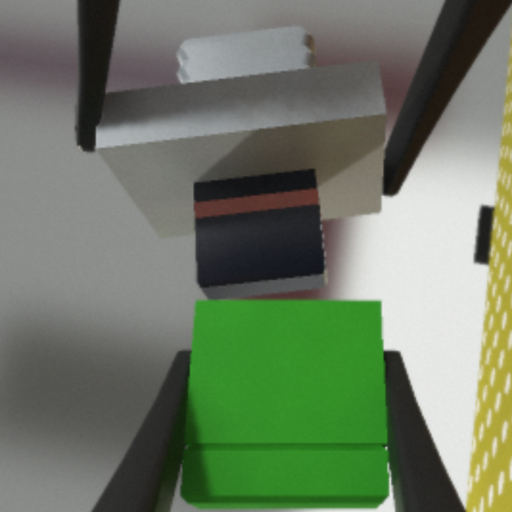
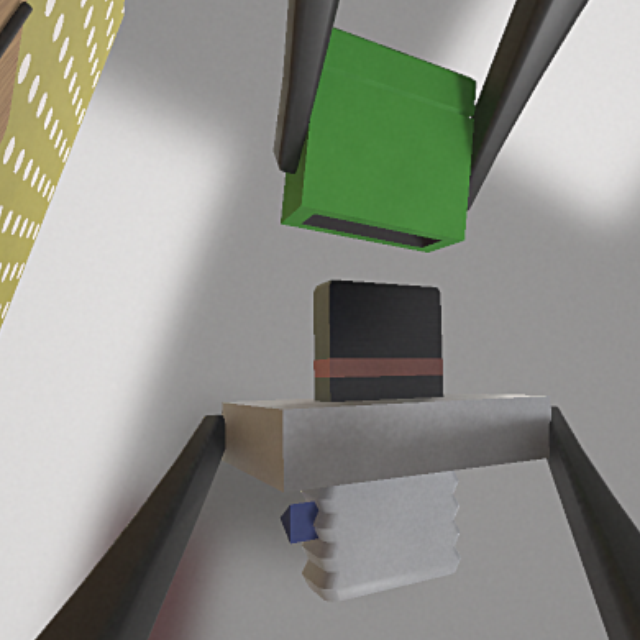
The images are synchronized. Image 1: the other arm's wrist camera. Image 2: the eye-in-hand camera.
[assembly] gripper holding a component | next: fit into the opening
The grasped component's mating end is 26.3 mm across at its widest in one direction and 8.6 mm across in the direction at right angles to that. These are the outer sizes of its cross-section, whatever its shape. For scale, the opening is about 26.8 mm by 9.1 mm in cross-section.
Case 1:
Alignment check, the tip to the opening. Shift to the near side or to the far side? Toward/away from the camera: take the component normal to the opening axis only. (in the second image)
Near side

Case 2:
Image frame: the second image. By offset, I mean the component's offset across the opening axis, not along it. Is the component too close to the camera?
No.

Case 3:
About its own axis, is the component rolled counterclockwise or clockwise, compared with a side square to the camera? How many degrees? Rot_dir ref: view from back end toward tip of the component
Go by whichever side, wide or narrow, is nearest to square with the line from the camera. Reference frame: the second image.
Clockwise, 27.1°

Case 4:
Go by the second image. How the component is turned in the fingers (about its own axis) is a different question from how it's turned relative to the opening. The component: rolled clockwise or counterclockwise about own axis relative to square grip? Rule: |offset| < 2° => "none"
Clockwise

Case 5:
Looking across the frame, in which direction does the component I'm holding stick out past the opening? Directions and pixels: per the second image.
To the right.

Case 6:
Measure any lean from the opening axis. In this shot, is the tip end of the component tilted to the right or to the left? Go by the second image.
It's tilted to the left.

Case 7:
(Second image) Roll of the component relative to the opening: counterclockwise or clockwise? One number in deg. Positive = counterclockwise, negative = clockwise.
-4.0

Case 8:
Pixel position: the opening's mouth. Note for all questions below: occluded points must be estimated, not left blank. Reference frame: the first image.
(290, 314)

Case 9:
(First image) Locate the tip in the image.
(264, 287)

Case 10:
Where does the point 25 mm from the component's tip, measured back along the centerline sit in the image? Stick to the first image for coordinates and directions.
(256, 181)

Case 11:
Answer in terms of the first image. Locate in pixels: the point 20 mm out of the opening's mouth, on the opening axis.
(291, 221)

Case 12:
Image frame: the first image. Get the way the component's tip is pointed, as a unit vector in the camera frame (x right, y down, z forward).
[0.10, 0.93, -0.36]

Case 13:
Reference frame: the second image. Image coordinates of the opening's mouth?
(372, 232)

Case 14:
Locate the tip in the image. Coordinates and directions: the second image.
(378, 286)

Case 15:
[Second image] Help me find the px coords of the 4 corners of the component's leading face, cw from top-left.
(316, 285), (331, 279), (437, 287), (418, 292)

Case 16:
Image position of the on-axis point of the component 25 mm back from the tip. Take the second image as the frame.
(380, 403)

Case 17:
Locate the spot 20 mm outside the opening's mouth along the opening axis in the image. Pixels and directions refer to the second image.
(364, 332)

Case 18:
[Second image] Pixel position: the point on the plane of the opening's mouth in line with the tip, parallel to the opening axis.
(382, 245)

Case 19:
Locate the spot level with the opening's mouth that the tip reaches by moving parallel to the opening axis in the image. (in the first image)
(263, 329)
